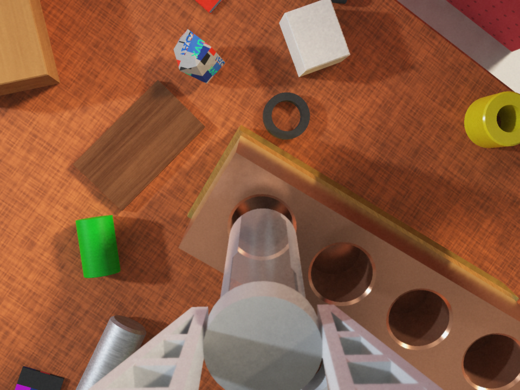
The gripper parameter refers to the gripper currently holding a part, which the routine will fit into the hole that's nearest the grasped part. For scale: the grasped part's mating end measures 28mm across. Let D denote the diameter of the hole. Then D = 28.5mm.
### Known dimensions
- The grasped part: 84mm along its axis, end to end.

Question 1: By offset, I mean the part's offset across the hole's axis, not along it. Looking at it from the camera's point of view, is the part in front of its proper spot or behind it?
front
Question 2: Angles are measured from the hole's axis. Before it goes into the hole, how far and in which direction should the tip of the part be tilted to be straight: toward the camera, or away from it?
4° away from the camera
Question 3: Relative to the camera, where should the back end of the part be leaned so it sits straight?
Toward the camera
